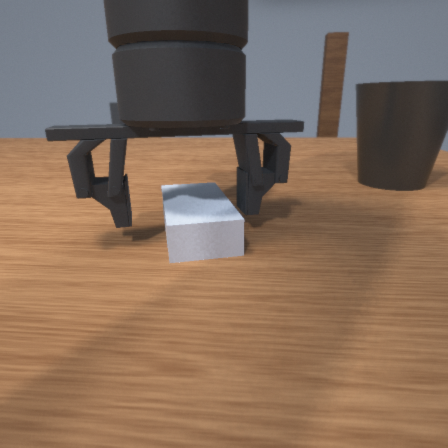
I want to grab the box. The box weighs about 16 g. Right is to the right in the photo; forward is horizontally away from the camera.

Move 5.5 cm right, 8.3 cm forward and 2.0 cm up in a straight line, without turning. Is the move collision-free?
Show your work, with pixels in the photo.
Path of the gripper's tip: (188, 215) to (265, 157)
Height above the table: 1.2 cm to 3.2 cm
After 2.7 cm, a finger hits the box at (163, 199).
Answer: No
